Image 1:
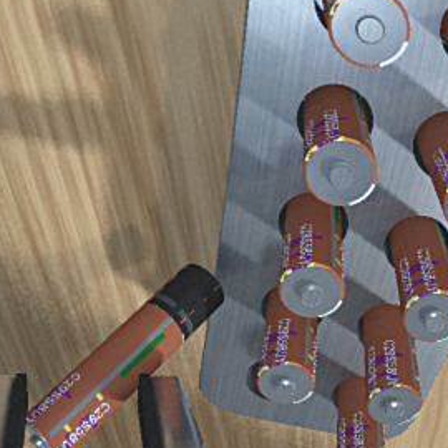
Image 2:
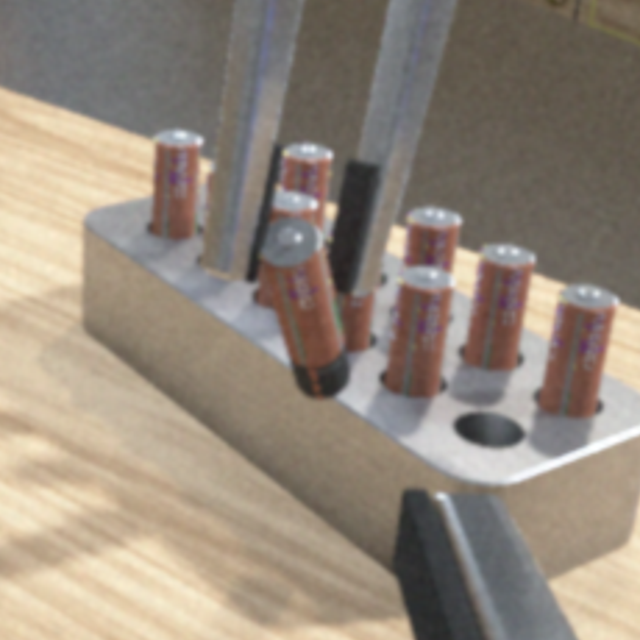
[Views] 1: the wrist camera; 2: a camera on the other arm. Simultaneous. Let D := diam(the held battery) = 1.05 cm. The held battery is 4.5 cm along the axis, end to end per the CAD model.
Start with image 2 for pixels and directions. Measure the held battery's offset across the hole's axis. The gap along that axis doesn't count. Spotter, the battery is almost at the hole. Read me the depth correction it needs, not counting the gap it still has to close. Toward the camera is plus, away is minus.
+5.2 mm
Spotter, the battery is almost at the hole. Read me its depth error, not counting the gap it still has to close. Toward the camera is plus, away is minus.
-5.2 mm
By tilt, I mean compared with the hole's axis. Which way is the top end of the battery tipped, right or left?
It's tipped left.
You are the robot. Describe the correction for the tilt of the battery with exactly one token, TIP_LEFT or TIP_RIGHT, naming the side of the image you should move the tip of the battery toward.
TIP_LEFT
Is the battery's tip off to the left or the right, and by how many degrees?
The right, 8°
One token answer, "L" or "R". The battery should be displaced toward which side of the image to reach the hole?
R
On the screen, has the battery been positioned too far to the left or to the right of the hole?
It has been positioned too far to the left.
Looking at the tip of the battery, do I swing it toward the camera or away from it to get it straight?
Toward
